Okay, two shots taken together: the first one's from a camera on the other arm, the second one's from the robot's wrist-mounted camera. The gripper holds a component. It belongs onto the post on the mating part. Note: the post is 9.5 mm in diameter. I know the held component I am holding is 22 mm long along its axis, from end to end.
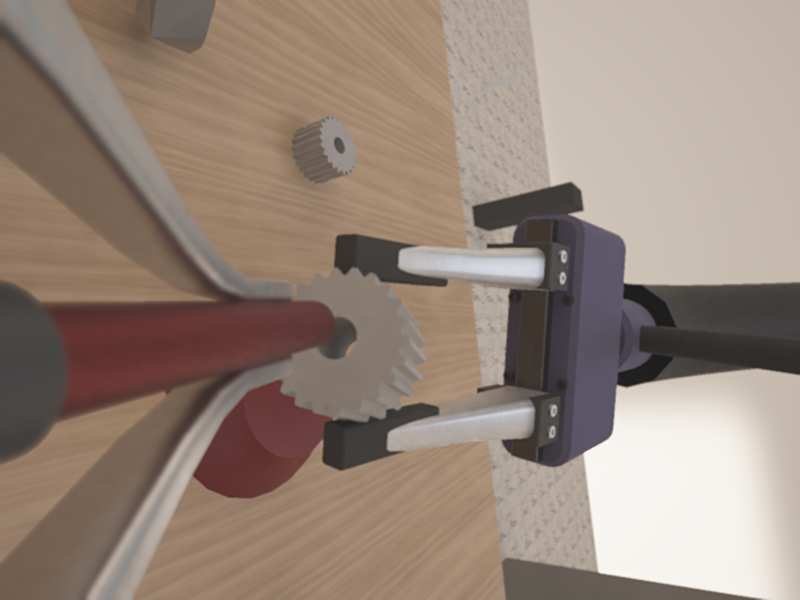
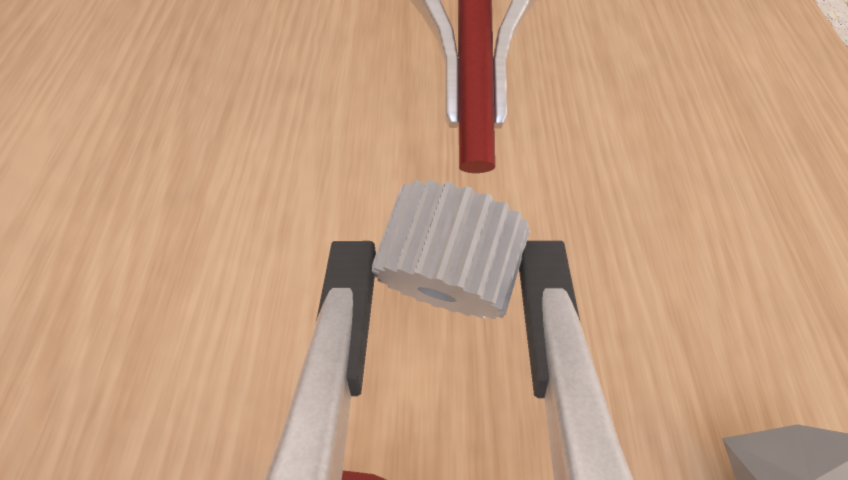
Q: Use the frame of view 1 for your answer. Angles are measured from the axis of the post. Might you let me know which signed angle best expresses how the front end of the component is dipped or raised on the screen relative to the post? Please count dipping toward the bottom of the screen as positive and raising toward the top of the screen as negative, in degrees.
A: -18°
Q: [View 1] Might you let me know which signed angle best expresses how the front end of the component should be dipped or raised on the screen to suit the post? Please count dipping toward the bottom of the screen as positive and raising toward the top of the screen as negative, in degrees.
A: +18°
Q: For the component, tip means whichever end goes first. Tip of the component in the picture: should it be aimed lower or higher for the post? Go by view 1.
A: lower
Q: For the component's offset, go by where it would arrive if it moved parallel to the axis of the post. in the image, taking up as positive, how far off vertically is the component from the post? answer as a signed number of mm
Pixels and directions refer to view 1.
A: -4 mm
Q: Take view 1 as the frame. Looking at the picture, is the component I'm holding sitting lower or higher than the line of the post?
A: lower
